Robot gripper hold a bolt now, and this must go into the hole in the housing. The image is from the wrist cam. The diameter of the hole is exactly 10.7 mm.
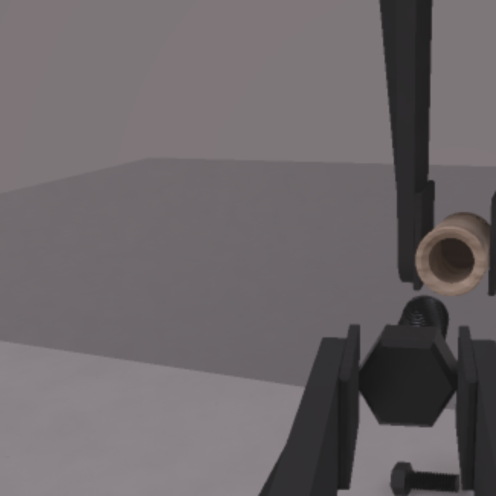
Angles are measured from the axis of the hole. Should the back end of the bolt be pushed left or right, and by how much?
Left, 5°

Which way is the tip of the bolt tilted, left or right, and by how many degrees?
Left, 5 degrees

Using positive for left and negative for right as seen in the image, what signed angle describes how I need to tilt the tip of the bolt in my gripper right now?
-5°

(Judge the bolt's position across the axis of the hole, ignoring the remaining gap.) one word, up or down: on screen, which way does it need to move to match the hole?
up

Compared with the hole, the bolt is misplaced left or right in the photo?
Left

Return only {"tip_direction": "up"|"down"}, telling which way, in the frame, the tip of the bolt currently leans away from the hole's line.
{"tip_direction": "up"}

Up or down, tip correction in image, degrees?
Down 4°
